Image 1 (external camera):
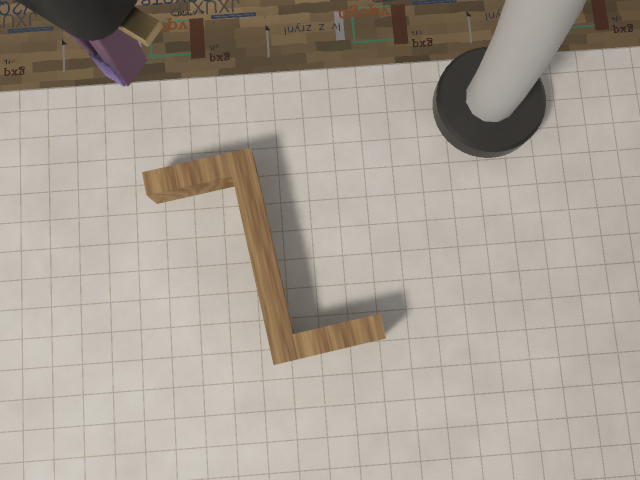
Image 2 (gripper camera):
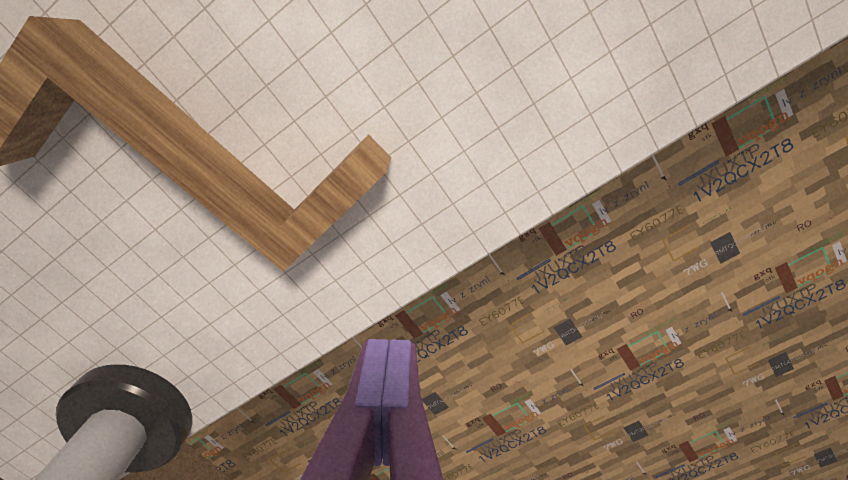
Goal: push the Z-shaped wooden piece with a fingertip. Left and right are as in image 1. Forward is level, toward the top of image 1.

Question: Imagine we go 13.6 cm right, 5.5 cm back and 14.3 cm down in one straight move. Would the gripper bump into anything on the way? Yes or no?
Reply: Yes
